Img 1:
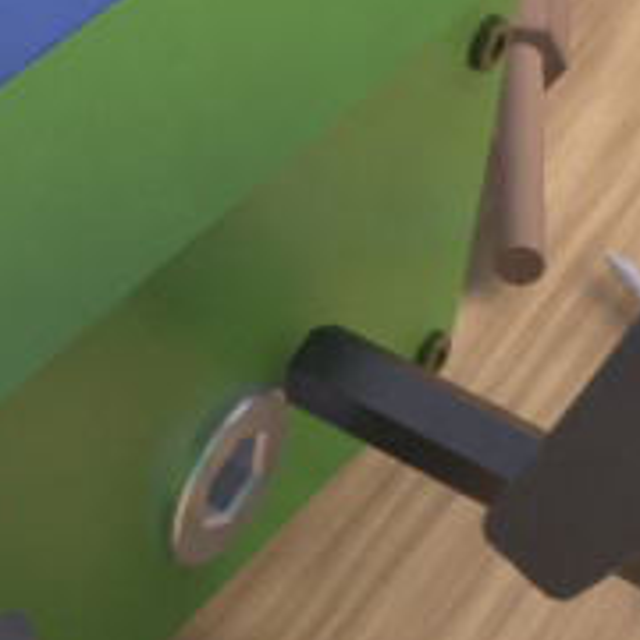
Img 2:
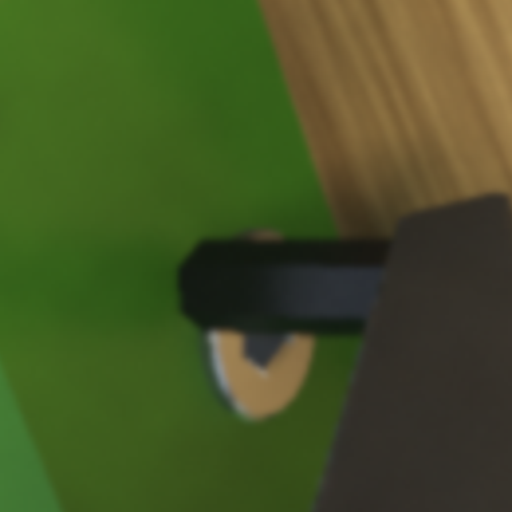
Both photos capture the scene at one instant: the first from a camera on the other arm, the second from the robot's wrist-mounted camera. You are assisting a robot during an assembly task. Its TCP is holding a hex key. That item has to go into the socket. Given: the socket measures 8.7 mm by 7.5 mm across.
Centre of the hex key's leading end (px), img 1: (306, 360)
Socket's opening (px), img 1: (234, 480)
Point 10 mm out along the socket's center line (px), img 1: (334, 534)
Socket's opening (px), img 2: (267, 323)
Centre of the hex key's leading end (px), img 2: (198, 284)
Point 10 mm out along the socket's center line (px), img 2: (363, 325)
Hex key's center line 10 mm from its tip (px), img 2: (297, 286)
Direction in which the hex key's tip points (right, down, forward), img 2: [-0.89, 0.06, 0.46]
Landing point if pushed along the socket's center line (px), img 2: (196, 284)
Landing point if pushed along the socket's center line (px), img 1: (305, 359)
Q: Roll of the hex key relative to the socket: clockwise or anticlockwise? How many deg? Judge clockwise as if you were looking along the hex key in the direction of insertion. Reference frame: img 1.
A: 0 deg
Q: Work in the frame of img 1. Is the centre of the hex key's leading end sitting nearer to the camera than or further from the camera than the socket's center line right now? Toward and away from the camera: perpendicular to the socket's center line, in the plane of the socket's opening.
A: Further
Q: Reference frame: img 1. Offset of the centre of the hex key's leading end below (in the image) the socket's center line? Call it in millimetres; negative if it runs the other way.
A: -11.9
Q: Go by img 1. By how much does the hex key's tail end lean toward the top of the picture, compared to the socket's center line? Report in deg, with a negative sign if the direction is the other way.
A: 0
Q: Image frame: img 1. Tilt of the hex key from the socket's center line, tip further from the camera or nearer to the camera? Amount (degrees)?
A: 0 deg
